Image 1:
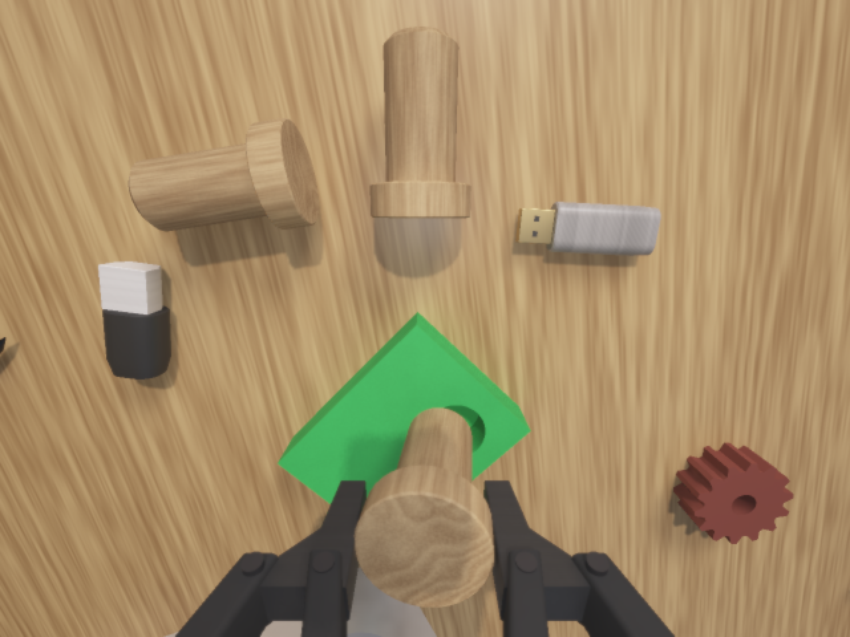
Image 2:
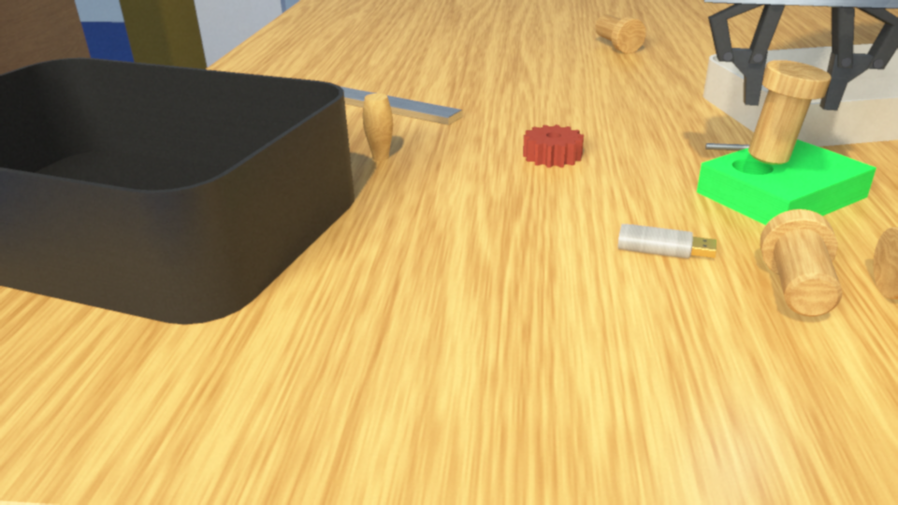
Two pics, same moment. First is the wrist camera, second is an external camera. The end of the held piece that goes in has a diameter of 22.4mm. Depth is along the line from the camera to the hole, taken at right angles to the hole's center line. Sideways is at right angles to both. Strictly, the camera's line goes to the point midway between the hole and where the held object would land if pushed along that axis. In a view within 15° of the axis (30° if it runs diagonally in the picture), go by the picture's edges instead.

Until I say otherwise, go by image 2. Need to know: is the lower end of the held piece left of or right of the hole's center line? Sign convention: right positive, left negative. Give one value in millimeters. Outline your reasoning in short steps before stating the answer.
Leading end at [767, 157], hole at [752, 166]
Gap along the axis ≈ 8.2 mm
Pushed straight in, it lands at [764, 170]
Its miss has a component of 12.6 px right
Scale that way ≈ 1.86 px/mm
Offset = 12.6 / 1.86 = 6.8 mm
Answer: 6.8
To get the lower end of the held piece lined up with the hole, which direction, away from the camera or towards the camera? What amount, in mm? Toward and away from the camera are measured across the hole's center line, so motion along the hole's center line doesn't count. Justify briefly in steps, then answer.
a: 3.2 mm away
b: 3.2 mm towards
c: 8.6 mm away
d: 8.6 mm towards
Image 2: leading end at [767, 157], hole at [752, 166]
Image 1: leading end at [440, 433], hole at [455, 432]
Let g be the gap along the axis, d the offset away from image 2's camera, and s the offset to the right in image 2
s ≈ 6.7 mm
In image 2 it looks 6.3 mm out along the axis: 0.92 g + 0.38 d = 6.3
In image 1 it looks 0.0 mm out along the axis: 0.53 g + 0.81 d - 0.26 s = 0.0
Solving: g = 8.2 mm, d = -3.2 mm
Answer: a
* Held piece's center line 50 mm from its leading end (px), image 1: [422, 550]
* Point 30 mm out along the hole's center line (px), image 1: [462, 486]
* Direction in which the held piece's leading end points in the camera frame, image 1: [0.12, -0.26, 0.96]
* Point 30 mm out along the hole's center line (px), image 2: [763, 117]
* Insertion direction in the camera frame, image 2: [0.01, 0.86, 0.51]
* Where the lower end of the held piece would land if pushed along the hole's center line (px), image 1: [439, 421]
